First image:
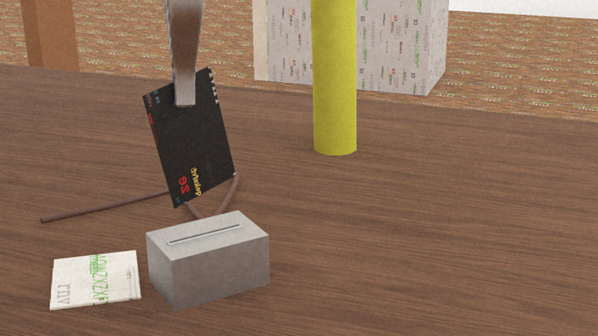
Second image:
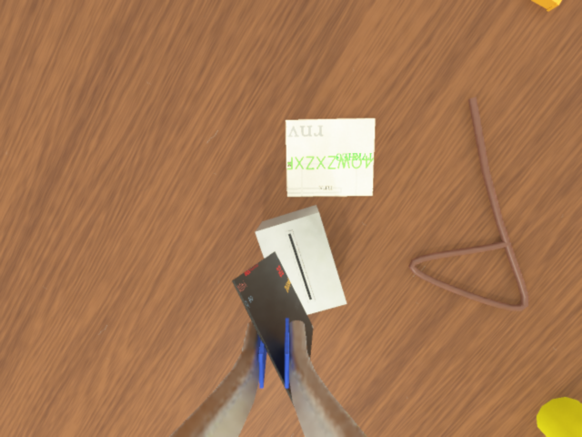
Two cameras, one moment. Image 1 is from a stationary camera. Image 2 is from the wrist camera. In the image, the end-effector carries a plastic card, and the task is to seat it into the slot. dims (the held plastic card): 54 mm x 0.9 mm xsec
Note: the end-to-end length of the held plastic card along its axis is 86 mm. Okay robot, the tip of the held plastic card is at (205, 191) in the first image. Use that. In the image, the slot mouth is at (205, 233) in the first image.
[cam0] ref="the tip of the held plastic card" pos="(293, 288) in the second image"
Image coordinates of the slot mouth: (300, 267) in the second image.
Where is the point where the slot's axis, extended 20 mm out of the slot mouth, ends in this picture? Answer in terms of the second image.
(300, 277)
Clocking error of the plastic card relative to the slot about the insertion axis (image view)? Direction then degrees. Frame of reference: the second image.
CCW 10 deg
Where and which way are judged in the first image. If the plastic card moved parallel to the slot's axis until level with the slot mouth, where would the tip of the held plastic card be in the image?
(208, 235)
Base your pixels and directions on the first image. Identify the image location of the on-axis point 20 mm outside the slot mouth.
(203, 208)
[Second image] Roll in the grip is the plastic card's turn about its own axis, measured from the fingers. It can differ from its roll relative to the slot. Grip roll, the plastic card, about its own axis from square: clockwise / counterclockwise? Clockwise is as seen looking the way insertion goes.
counterclockwise
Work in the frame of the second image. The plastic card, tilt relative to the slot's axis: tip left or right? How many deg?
right, 5°
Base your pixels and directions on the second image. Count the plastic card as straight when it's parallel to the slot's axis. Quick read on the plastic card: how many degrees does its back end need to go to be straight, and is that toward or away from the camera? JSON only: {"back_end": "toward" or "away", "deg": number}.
{"back_end": "away", "deg": 10}
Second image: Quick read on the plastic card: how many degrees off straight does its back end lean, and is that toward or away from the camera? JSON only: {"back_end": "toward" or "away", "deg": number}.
{"back_end": "toward", "deg": 10}
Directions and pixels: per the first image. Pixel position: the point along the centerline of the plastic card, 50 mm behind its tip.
(189, 129)
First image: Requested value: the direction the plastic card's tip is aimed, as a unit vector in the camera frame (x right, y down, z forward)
[0.17, 0.86, 0.47]
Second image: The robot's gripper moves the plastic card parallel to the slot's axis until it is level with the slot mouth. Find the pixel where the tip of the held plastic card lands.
(294, 269)
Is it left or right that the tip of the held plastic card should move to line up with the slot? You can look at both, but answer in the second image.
right
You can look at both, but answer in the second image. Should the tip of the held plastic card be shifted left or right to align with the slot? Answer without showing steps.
right
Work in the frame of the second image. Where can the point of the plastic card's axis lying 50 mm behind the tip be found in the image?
(282, 315)
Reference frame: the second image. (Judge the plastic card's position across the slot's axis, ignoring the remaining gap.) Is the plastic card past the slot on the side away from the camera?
Yes
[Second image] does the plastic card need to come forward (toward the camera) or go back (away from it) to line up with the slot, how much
forward, 1.8 mm
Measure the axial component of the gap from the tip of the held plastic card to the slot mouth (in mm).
34.9 mm
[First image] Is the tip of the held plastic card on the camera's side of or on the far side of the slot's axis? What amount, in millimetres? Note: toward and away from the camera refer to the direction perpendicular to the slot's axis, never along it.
camera's side, 4.2 mm
